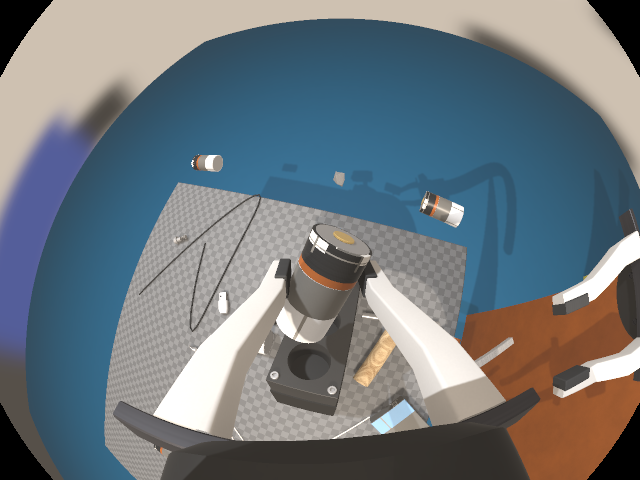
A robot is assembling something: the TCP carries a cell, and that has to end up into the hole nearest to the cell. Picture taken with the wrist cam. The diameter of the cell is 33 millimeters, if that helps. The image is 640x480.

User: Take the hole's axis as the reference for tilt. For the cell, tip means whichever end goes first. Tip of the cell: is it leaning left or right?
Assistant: Left.
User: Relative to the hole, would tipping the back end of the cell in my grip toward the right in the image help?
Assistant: No
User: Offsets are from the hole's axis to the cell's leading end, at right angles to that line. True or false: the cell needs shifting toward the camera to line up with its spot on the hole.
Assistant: True
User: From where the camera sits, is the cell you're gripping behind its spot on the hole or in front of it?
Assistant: Behind
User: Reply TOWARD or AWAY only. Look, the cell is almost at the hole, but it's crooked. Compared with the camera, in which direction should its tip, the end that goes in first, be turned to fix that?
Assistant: AWAY
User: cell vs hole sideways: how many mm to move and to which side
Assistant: 3.4 mm, right
